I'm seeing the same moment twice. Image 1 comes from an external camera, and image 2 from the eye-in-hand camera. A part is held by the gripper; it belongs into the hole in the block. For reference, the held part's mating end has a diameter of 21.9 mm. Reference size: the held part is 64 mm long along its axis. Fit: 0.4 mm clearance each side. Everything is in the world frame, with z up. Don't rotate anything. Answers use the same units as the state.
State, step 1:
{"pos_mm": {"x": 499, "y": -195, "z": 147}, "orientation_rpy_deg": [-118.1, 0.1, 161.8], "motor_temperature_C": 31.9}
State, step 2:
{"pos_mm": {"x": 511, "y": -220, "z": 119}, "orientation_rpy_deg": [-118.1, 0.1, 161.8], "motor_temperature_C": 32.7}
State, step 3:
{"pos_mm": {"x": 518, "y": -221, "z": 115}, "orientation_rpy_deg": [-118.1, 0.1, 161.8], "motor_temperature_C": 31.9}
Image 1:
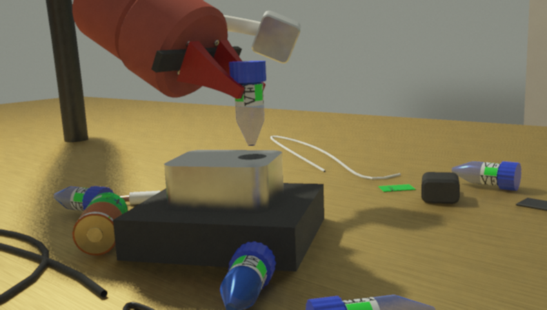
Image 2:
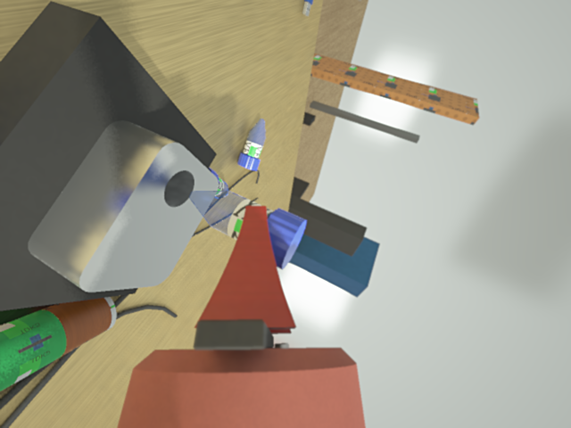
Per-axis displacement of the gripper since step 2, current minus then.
{"x": 7, "y": -1, "z": -4}
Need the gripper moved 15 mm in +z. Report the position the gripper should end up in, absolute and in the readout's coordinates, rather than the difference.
{"x": 518, "y": -221, "z": 130}
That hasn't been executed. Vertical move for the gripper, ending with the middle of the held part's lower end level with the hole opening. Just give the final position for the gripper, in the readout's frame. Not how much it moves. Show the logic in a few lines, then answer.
Now at {"x": 518, "y": -221, "z": 115}
Move by {"x": 0, "y": 0, "z": -9}
x: 518 + 0 = 518
y: -221 + 0 = -221
z: 115 - 9 = 106
=> {"x": 518, "y": -221, "z": 106}
